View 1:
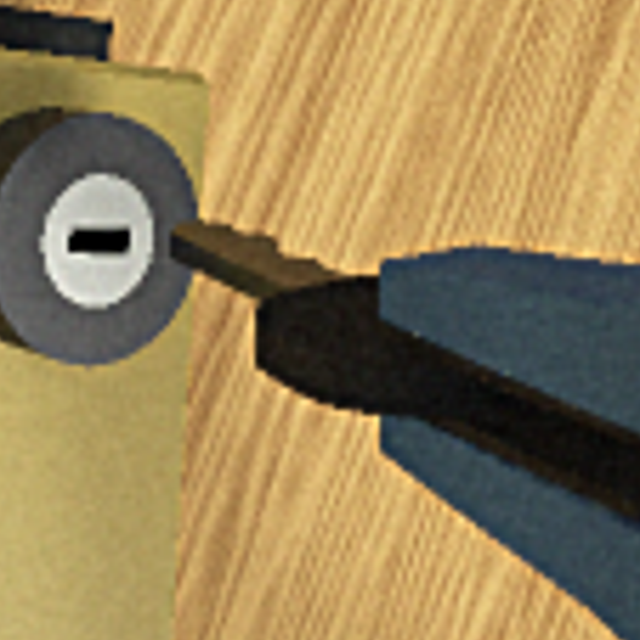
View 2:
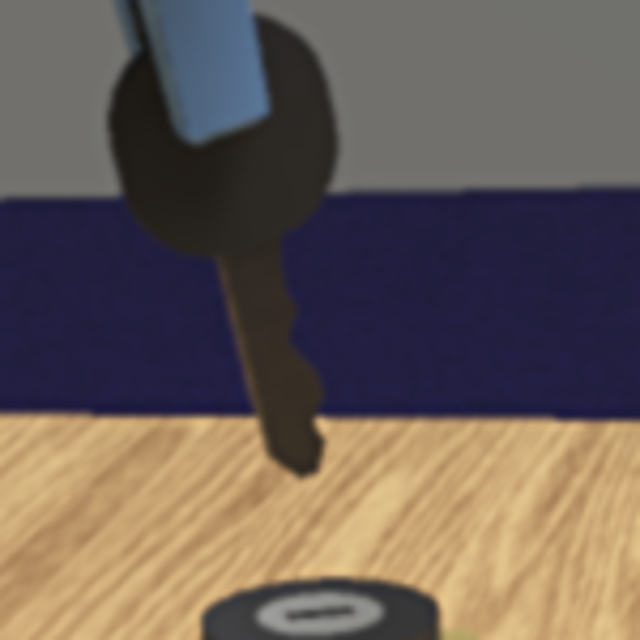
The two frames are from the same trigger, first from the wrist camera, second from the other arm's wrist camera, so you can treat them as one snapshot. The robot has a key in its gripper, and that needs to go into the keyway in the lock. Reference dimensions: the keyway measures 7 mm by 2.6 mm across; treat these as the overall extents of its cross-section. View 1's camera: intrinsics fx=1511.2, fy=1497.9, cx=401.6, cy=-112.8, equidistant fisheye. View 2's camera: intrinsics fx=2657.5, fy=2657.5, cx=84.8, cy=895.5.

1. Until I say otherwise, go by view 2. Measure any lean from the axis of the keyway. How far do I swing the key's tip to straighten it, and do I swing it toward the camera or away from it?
7.6°, toward the camera
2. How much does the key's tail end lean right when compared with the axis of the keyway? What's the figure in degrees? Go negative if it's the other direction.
-10.6
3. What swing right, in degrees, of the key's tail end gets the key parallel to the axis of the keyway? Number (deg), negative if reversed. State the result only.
10.6
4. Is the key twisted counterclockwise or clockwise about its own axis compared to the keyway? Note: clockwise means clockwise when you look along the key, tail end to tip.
Counterclockwise
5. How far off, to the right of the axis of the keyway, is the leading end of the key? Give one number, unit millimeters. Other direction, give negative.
-1
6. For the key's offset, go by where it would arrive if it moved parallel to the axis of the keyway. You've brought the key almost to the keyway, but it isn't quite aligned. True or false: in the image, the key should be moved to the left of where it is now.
False
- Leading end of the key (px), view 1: (190, 233)
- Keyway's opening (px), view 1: (99, 240)
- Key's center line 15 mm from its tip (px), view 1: (274, 272)
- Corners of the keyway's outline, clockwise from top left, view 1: (69, 226), (130, 228), (128, 254), (67, 253)
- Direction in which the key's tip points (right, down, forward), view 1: [-0.56, -0.01, 0.83]
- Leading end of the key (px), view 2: (306, 473)
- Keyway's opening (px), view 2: (319, 613)
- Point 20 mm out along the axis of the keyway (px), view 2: (312, 421)
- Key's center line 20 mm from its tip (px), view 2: (260, 286)
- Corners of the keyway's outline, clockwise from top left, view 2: (283, 613), (351, 606), (355, 614), (287, 621)
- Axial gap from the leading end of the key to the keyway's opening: 14 mm
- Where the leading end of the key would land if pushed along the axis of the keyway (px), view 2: (312, 607)
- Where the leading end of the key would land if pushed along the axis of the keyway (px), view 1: (97, 216)
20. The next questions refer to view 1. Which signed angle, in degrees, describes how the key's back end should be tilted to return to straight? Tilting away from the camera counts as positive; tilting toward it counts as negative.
+10.8°
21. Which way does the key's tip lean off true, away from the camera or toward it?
Away
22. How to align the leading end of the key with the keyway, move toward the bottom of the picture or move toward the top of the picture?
Down
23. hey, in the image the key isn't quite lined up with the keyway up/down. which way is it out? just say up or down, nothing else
up
